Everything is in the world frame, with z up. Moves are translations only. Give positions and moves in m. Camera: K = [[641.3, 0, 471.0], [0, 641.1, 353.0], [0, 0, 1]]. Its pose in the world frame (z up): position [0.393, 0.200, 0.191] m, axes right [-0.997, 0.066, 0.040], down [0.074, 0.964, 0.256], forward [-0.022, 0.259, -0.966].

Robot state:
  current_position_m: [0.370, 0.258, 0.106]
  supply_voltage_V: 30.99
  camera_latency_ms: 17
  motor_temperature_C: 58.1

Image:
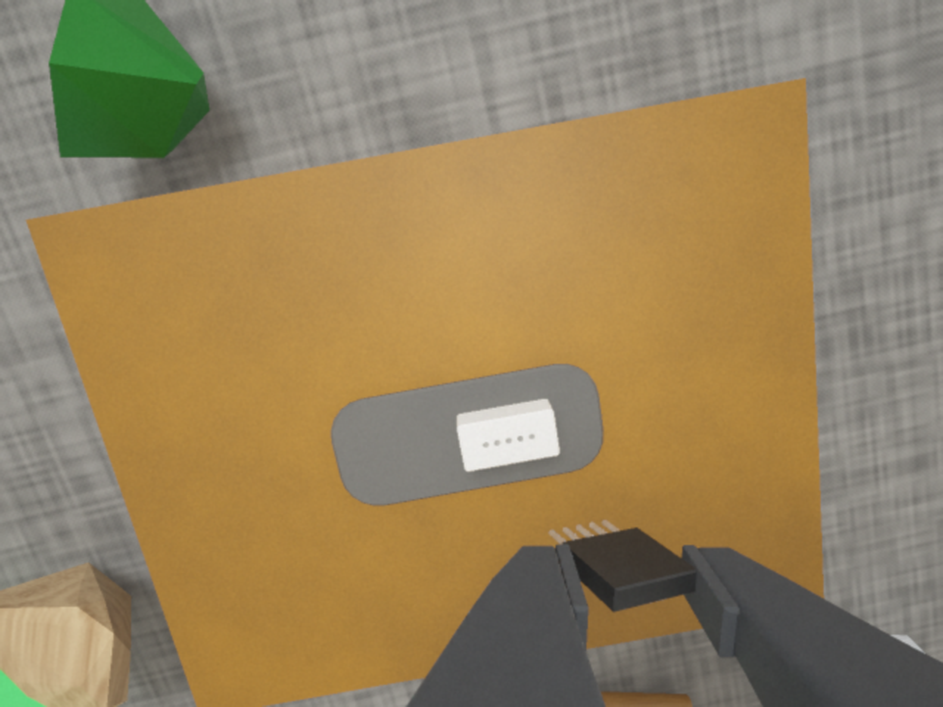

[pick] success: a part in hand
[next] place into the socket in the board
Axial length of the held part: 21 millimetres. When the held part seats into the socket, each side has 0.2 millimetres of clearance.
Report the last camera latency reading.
17 ms
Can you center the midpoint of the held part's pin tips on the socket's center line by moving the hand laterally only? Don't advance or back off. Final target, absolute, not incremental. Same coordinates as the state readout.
[0.378, 0.256, 0.106]
